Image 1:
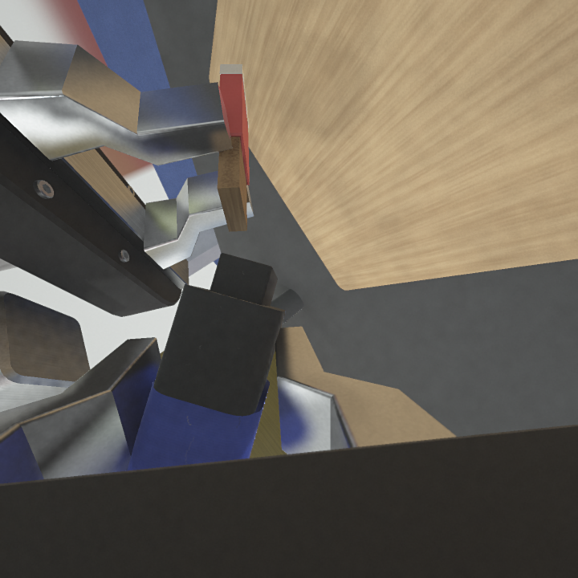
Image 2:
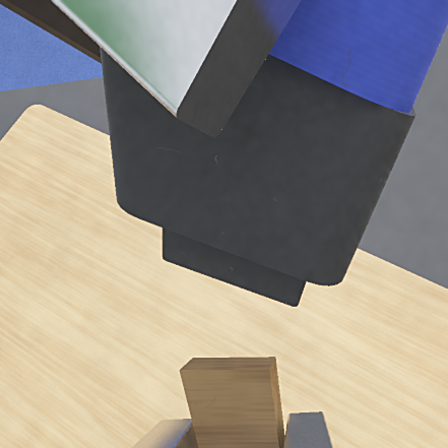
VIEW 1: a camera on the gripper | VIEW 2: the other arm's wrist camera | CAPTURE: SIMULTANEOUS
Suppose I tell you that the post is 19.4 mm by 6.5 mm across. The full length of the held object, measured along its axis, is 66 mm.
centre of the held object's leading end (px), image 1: [253, 267]
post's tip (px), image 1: [233, 211]
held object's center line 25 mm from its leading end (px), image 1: [230, 346]
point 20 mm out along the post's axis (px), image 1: [233, 263]
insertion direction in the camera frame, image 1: [-0.09, -0.88, 0.46]
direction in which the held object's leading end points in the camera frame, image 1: [0.27, -0.96, 0.07]
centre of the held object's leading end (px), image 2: [241, 267]
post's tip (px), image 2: [228, 363]
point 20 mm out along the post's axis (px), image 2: [211, 268]
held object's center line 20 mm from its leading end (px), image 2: [259, 165]
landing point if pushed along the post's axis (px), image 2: [253, 352]
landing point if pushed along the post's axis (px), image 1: [252, 219]

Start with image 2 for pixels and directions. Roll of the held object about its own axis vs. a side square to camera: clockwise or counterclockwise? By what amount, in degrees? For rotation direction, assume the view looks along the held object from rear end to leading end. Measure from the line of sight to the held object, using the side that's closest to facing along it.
11.6° clockwise

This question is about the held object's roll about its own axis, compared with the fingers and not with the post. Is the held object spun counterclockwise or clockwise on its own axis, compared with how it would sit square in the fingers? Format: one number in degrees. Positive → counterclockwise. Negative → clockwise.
4.3

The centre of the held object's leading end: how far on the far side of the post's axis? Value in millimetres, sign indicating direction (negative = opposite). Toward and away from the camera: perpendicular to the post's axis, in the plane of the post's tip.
3.9

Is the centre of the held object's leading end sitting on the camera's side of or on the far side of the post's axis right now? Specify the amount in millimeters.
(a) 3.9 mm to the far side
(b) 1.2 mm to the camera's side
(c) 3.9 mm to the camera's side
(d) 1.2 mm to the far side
a

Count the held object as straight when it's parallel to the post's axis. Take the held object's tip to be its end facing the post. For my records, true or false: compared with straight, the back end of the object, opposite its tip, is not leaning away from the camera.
True

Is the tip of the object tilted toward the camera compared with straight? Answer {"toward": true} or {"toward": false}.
{"toward": false}

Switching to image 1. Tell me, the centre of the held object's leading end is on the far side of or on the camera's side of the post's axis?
far side
